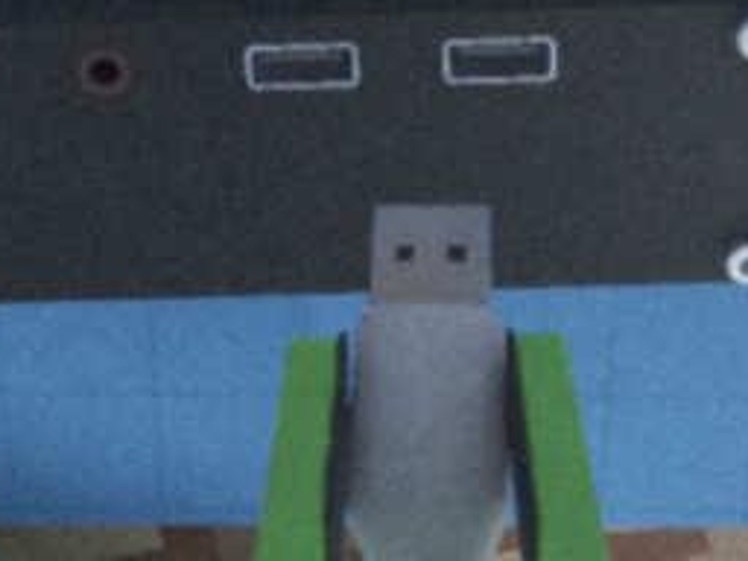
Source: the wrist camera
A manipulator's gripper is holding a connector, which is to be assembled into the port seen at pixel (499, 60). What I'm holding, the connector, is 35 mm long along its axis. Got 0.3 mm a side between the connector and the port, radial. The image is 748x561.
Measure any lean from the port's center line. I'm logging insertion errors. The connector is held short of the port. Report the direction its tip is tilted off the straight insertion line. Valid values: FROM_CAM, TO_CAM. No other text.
TO_CAM

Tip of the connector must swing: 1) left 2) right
1

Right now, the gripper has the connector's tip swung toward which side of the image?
Right

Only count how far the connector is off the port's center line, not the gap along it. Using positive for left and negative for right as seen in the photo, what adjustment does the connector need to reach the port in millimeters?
-8.8 mm

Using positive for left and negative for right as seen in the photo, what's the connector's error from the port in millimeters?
+8.8 mm

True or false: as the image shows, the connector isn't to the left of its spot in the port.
False

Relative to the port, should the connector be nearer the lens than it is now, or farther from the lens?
Nearer

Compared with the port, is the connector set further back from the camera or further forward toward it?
Further back

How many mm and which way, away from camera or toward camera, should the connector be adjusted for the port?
1.5 mm toward the camera.
